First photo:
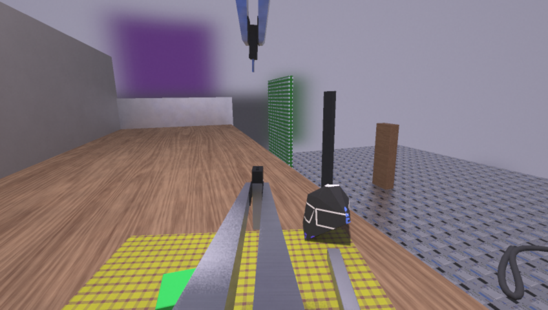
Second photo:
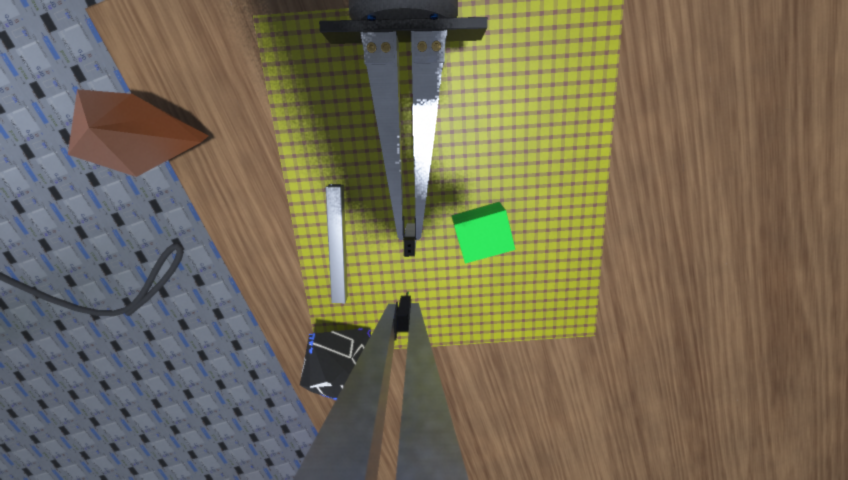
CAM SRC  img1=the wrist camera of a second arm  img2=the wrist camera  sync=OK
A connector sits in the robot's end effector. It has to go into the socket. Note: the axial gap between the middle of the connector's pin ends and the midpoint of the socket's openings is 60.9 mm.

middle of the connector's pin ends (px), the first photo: (253, 72)
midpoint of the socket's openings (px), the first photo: (257, 168)
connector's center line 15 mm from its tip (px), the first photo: (253, 45)
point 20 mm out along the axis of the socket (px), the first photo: (256, 139)
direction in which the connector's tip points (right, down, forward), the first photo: [-0.04, 0.96, 0.26]
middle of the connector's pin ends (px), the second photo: (407, 296)
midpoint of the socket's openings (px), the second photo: (409, 248)
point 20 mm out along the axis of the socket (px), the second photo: (407, 259)
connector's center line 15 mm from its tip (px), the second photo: (404, 311)
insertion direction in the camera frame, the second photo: [0.01, -0.26, 0.97]
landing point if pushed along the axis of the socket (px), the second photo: (412, 253)
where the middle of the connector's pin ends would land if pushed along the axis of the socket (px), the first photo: (255, 167)

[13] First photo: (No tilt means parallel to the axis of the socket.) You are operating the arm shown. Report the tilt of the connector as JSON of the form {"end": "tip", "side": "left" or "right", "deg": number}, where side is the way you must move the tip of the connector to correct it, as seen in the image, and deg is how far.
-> {"end": "tip", "side": "right", "deg": 2.3}

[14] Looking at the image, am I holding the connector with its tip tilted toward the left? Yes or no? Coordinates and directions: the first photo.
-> Yes

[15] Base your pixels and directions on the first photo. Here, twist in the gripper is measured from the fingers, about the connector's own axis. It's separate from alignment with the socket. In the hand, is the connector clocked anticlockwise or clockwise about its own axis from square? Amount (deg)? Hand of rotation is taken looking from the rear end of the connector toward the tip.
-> Hard to tell from this view: probably between 12.0° clockwise and 21.0° anticlockwise. I'd look again from closer, or from another side.

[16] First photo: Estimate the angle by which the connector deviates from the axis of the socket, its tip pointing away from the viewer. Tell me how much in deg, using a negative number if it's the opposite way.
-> 0.2

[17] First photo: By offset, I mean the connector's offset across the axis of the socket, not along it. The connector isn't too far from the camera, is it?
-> Yes, it is.

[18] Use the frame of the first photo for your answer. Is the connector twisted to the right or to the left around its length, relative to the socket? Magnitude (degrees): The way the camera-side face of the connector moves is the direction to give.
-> Hard to tell from this view: somewhere between 25.0° left and 8.0° right. I'd look again from closer, or from another side.

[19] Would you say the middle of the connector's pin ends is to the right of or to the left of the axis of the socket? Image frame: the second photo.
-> right

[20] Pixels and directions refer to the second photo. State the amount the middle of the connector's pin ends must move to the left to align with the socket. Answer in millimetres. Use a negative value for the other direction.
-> 2.3
